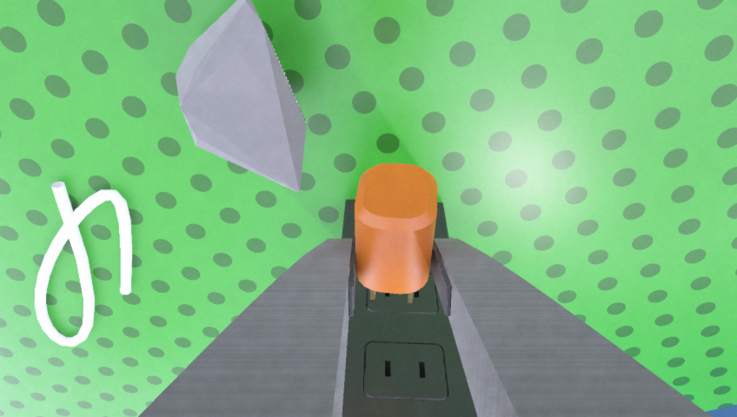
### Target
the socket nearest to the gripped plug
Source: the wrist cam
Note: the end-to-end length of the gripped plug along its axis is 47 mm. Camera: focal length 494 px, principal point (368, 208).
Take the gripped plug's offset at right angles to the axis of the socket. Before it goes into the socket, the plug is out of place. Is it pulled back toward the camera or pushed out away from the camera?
Pushed out
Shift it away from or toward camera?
Toward
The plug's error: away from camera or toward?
Away from the camera.
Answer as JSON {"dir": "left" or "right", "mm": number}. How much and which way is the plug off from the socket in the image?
{"dir": "left", "mm": 7.2}
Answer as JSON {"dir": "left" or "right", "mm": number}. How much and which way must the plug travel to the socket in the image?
{"dir": "right", "mm": 7.2}
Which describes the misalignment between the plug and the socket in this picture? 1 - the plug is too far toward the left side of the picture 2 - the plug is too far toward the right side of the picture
1
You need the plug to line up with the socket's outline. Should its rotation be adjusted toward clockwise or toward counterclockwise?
It should be adjusted toward counterclockwise.
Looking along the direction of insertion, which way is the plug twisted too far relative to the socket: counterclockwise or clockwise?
clockwise
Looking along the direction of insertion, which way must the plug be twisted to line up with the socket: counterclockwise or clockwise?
counterclockwise
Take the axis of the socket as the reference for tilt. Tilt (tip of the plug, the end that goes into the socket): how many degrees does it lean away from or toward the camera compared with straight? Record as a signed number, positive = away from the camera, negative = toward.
5.7°
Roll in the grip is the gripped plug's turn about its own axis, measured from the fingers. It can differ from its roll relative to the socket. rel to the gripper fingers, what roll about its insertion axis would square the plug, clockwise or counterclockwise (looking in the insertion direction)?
counterclockwise
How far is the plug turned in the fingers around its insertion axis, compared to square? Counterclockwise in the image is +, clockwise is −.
-6.6°
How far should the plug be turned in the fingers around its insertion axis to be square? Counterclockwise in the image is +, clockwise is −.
6.6°
